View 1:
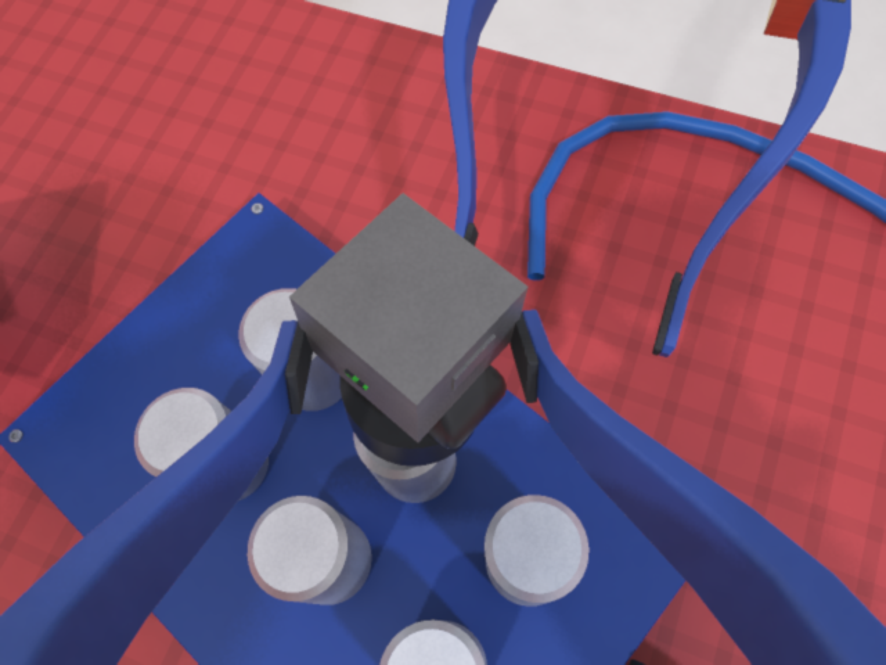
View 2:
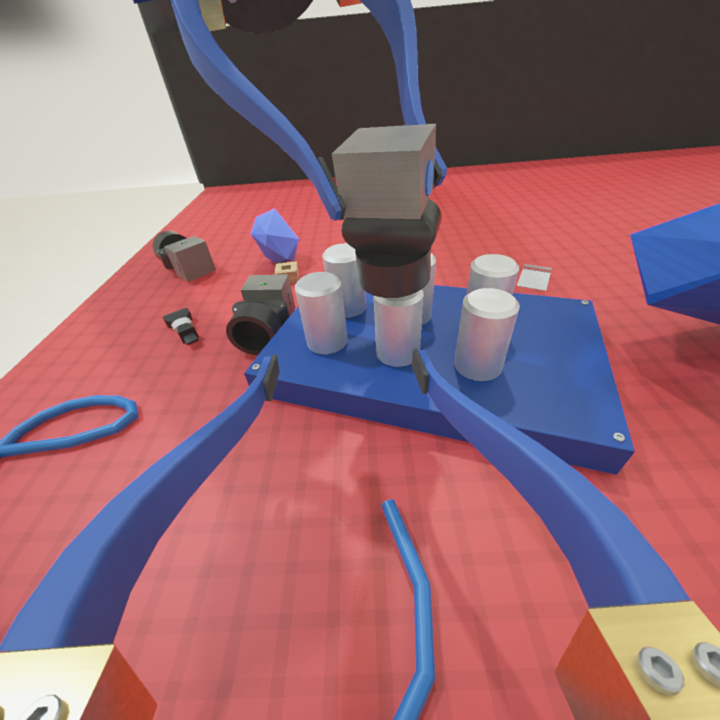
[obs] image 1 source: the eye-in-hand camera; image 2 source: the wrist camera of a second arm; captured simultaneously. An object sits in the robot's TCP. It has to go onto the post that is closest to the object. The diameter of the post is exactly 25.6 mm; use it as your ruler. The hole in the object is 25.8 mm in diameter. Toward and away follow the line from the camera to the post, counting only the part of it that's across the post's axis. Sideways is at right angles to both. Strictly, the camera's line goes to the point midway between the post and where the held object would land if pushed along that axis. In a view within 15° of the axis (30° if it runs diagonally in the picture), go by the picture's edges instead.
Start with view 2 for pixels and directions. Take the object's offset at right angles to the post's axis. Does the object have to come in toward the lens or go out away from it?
out
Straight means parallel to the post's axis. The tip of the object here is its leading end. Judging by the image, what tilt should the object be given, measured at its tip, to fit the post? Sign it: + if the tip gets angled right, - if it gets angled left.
-3°
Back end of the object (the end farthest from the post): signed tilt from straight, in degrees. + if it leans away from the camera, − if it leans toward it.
-5°
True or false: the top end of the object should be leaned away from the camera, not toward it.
True
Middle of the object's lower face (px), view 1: x=414, y=399
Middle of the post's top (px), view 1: x=400, y=429
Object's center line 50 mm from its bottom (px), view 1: x=410, y=311
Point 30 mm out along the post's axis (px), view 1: x=385, y=396
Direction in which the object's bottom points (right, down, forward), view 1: [-0.02, 0.42, 0.91]
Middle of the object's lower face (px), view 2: x=394, y=277
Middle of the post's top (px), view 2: x=398, y=289
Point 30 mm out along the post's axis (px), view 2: x=398, y=231
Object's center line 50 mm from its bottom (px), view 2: x=387, y=162
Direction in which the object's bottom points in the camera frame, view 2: [0.12, 0.69, 0.72]
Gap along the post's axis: 11 mm
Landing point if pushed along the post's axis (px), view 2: x=394, y=296
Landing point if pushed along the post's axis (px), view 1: x=418, y=411
